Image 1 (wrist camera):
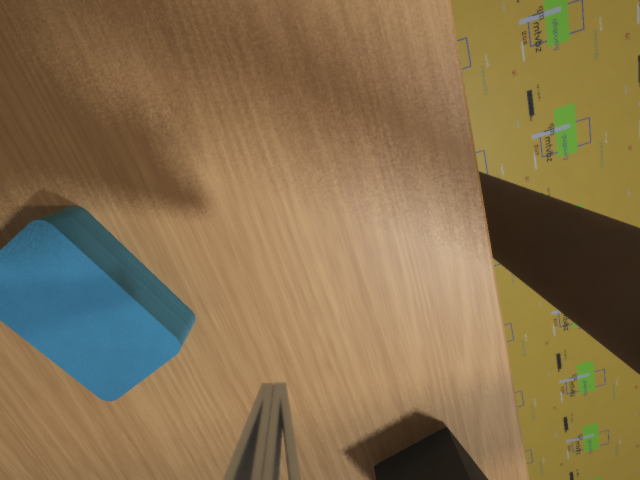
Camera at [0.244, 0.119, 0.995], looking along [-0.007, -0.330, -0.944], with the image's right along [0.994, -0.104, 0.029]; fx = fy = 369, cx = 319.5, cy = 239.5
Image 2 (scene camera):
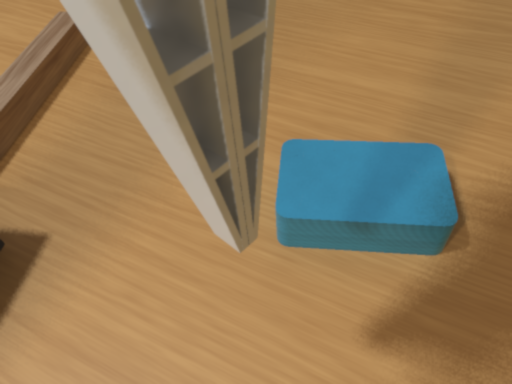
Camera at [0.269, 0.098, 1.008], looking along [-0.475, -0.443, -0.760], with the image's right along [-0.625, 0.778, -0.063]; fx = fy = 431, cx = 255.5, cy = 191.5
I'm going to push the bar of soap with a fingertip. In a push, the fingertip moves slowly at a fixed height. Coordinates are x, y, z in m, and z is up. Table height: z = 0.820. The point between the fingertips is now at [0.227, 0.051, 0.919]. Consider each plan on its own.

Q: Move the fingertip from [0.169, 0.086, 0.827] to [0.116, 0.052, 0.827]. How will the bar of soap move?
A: It slides, and turns counterclockwise by about 35° (seen from above).

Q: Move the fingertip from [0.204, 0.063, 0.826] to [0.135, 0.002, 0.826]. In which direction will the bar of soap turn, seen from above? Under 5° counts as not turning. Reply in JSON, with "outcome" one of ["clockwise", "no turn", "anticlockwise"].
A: {"outcome": "clockwise"}

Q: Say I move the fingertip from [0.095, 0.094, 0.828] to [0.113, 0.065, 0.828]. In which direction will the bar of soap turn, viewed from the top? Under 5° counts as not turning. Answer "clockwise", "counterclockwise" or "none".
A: none

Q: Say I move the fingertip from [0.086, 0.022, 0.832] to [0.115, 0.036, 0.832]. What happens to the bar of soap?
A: It slides along with almost no turn.

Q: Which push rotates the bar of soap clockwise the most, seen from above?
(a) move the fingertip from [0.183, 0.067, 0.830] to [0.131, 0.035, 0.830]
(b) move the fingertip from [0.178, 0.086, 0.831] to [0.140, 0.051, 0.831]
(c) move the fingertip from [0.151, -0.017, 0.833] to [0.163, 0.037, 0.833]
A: (a)

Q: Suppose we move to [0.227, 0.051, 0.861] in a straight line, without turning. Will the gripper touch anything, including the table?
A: No.
